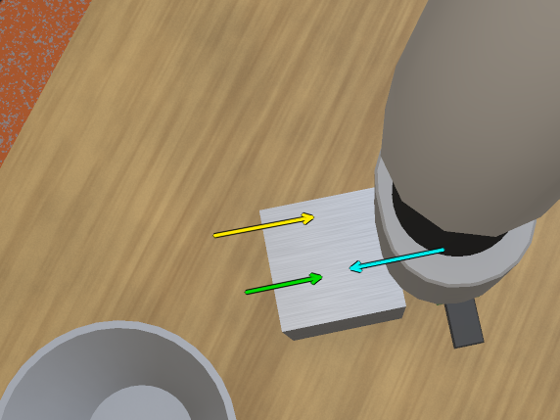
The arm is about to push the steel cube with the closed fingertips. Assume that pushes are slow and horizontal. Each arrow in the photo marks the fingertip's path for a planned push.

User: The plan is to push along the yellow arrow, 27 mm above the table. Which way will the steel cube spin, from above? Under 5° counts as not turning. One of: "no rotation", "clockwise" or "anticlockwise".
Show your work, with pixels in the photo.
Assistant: The push goes from [214, 235] to [311, 217].
In the photo, it goes mostly right.
The center of mass is at [334, 267].
The push's line passes above the center of mass.
Pushing right, above the center of mass, turns it clockwise.
Answer: clockwise
